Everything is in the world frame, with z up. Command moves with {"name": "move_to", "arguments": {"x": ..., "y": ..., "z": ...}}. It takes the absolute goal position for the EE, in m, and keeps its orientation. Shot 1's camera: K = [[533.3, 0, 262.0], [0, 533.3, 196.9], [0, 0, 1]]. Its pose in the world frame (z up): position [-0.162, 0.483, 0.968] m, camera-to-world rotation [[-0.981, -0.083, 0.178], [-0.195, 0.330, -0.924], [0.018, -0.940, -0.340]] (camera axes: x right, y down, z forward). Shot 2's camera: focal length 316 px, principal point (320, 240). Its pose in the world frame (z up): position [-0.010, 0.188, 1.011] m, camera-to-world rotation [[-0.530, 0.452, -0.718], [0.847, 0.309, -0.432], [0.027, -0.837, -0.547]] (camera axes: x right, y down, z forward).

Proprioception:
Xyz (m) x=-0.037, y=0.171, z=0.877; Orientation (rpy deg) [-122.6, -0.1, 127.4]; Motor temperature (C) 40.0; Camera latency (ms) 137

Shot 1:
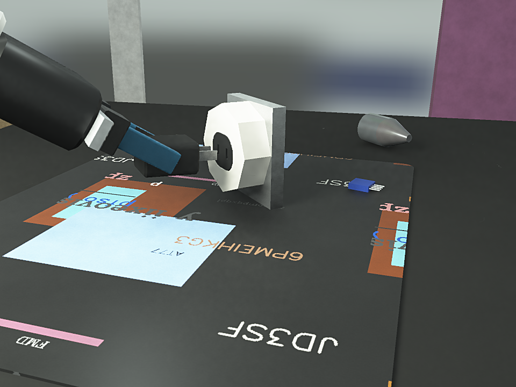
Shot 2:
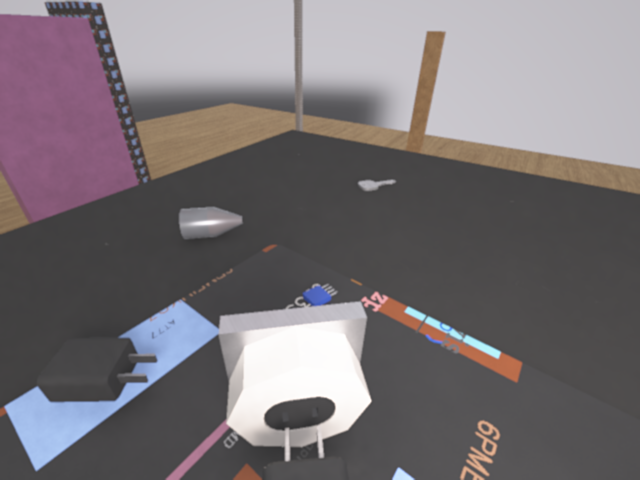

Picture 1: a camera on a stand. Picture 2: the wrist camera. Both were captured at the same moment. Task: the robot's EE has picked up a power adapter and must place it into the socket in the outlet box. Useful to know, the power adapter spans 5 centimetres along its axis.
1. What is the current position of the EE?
x=-0.037, y=0.171, z=0.877
